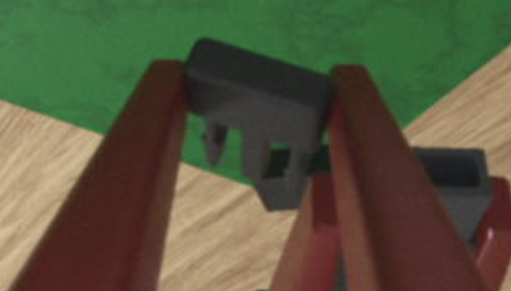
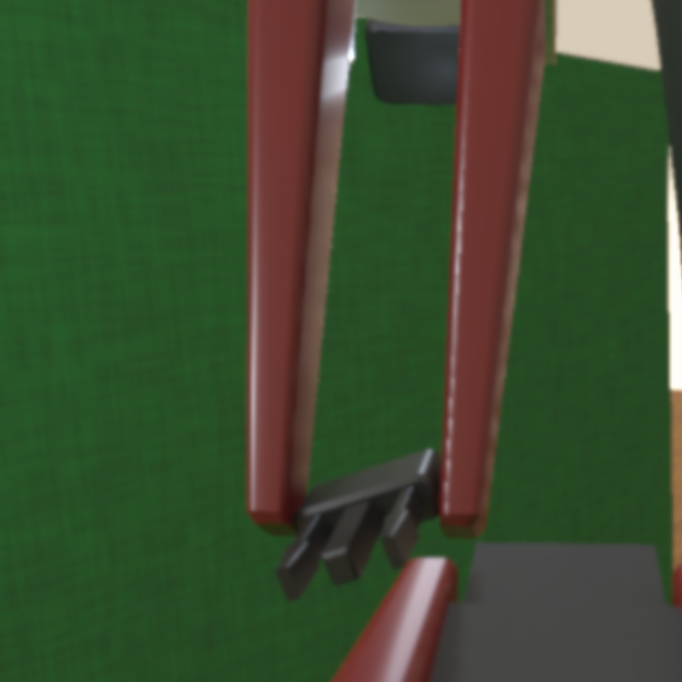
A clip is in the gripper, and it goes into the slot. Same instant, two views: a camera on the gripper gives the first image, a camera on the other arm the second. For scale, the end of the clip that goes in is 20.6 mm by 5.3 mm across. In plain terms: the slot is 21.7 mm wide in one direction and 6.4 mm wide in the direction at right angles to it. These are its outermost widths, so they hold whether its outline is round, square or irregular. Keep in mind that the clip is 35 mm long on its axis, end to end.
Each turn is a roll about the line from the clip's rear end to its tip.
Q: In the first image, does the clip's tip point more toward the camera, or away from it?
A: away
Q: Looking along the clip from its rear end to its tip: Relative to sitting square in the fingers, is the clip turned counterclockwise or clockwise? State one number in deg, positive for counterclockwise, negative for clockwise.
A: -19
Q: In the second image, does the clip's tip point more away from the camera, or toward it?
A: toward
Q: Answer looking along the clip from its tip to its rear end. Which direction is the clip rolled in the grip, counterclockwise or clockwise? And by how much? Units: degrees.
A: counterclockwise, 19°
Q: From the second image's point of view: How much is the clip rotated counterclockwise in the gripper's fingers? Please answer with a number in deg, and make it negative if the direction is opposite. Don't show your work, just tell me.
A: 19
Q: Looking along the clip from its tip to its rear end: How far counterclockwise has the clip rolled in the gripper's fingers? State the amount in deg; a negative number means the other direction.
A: 19
